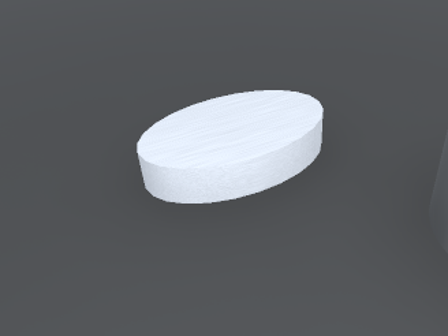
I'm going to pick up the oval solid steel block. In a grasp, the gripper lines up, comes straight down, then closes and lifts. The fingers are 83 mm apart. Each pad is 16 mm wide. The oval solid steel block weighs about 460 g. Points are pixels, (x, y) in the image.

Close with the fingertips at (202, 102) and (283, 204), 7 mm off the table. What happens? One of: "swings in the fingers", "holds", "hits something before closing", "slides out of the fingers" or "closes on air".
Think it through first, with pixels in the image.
Way in: clear.
The fingers overlap it by 12 mm from their tips.
Width at the pads: 47 mm
Once gripped, the pads press on it head-on.
Weight: about 460 g
Center of mass: (235, 143), 1 mm horizontally from the middle of where it's gripped
The pads can hold that.
Answer: holds
